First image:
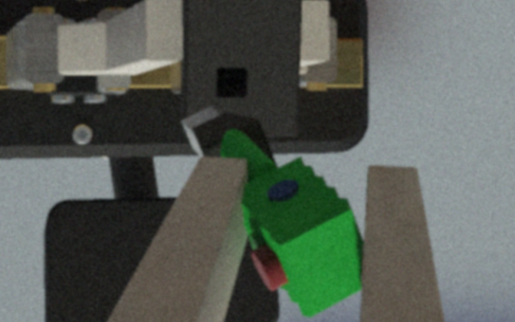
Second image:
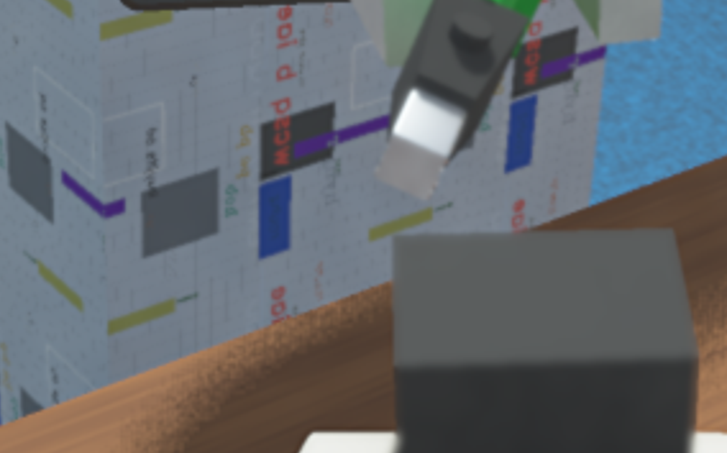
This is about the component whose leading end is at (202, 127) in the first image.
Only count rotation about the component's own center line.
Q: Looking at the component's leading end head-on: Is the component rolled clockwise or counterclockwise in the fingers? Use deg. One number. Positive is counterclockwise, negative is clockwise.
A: -21.9
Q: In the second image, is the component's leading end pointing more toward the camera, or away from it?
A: Toward
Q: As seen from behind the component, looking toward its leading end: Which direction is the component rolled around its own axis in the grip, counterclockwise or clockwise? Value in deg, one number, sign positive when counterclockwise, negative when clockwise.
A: +21.9
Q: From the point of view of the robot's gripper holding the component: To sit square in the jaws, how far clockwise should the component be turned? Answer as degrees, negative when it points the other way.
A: +21.9
